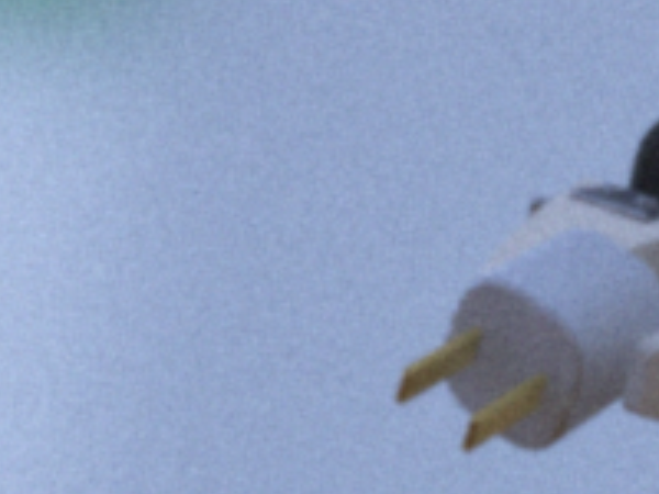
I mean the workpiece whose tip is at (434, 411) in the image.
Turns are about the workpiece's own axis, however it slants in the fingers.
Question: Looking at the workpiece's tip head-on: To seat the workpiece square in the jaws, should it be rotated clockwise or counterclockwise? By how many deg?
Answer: 16° counterclockwise
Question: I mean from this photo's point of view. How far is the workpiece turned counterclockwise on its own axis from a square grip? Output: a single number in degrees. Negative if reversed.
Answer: -16
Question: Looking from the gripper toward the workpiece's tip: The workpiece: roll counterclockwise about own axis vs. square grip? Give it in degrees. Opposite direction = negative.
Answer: 16
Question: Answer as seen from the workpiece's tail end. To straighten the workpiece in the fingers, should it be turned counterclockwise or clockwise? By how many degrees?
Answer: 16° clockwise
